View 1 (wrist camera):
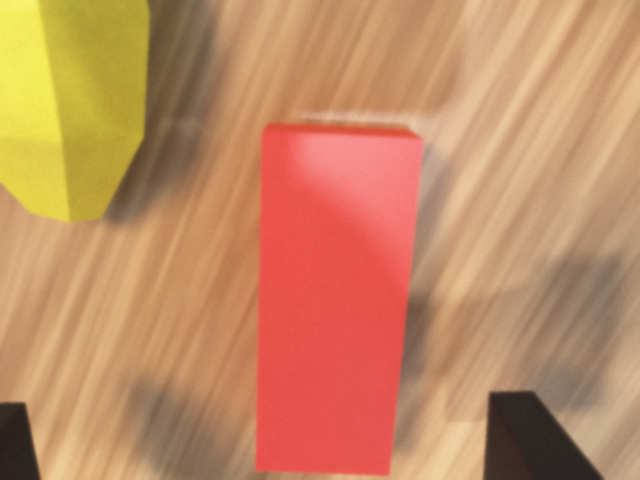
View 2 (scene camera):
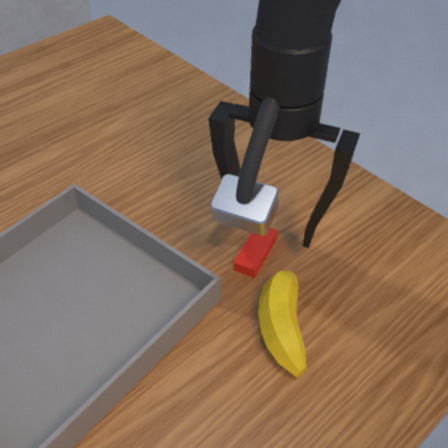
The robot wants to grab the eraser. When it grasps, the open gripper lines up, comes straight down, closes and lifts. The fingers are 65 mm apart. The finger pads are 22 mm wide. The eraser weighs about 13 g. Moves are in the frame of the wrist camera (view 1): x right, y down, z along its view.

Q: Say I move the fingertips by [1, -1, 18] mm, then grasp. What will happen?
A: It's held firmly, and lifts cleanly.
